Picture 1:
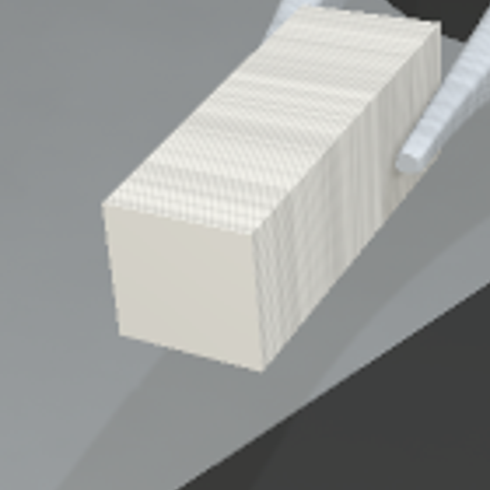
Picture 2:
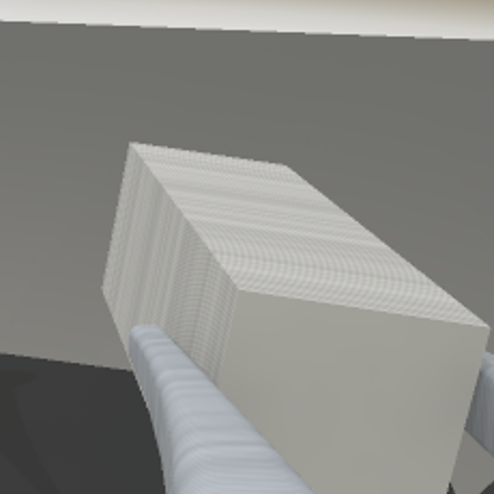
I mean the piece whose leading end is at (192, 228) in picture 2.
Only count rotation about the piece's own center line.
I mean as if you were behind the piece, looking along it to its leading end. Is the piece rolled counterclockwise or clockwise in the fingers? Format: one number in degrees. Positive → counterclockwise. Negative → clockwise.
-9
